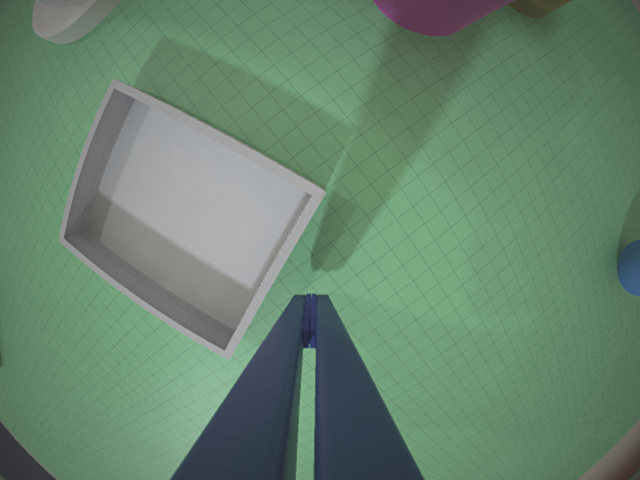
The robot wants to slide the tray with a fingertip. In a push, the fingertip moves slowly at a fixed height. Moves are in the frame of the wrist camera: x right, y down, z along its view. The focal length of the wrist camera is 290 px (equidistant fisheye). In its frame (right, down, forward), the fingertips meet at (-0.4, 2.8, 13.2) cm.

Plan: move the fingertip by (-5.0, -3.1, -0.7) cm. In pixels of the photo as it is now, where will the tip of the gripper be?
(200, 232)

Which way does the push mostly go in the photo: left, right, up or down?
left

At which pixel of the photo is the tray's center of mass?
(173, 214)

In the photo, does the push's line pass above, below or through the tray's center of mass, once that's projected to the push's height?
Through it

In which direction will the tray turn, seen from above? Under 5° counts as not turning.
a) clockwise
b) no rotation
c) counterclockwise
b
